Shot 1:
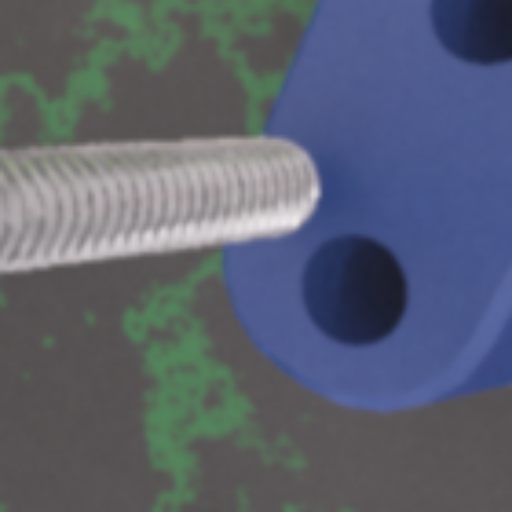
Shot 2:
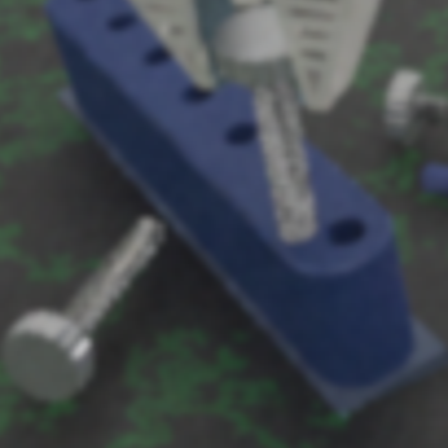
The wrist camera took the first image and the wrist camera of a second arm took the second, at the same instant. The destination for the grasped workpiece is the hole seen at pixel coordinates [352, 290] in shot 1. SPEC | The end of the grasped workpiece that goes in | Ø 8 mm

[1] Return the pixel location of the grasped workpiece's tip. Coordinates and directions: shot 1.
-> [276, 186]
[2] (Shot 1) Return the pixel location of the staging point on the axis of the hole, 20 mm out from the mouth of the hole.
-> [194, 305]
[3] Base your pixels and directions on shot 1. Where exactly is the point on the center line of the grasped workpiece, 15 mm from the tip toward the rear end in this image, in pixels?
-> [157, 196]
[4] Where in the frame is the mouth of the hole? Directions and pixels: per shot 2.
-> [346, 231]
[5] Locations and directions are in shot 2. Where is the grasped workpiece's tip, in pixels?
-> [298, 229]
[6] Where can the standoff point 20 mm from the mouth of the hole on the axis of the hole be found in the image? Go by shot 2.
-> [329, 157]
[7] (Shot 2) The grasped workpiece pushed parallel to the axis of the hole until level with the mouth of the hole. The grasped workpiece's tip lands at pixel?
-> [300, 238]
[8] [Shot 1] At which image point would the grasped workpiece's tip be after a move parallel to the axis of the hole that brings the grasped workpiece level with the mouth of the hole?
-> [293, 186]
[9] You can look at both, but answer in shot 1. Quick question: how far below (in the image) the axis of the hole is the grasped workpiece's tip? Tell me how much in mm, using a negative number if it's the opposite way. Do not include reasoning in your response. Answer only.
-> -9
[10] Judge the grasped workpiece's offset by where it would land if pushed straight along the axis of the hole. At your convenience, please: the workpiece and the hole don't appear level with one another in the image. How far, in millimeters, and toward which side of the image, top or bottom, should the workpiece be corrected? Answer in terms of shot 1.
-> Toward the bottom, 9 mm
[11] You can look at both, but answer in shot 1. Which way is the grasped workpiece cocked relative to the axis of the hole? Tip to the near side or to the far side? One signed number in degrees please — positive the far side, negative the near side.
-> 0
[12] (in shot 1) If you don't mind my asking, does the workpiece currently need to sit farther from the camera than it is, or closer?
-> closer
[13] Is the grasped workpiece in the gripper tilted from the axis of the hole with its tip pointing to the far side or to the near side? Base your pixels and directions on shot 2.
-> far side
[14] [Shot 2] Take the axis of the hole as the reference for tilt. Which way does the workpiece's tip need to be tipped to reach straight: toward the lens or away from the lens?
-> Toward the lens, by 2°.
